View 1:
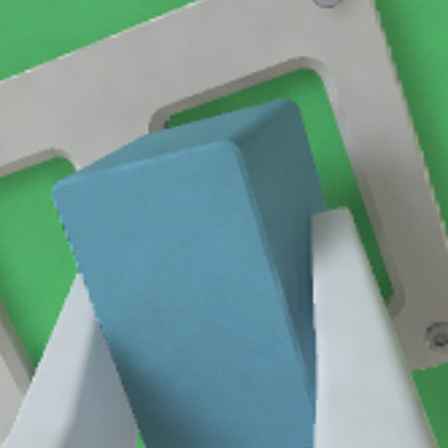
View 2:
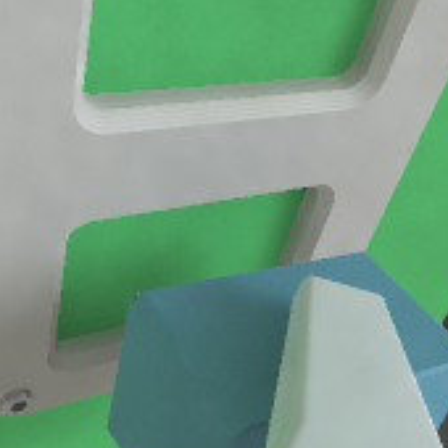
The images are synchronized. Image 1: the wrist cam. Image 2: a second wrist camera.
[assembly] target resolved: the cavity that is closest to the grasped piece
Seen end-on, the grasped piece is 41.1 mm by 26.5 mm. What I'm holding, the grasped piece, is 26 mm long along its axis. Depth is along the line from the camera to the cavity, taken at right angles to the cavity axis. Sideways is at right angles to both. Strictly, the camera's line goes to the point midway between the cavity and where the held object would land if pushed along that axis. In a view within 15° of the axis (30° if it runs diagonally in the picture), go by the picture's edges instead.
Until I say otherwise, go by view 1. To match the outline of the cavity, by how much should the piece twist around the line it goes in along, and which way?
Anticlockwise, 4°.
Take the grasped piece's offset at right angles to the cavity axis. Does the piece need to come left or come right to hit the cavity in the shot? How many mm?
Right, 1 mm
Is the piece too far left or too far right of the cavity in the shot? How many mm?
Left, 1 mm
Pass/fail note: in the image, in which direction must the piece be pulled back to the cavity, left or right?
Right
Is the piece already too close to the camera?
No
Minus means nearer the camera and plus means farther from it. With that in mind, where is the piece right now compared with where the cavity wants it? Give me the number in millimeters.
+1 mm
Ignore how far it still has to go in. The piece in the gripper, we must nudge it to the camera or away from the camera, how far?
To the camera, 1 mm.
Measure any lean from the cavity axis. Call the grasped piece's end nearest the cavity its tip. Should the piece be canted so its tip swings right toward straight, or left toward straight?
Left
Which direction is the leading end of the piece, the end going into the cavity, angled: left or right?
right
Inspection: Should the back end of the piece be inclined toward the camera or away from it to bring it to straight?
The back end should be inclined 4° toward the camera.
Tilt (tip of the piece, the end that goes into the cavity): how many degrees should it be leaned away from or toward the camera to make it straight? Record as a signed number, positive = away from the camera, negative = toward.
4°
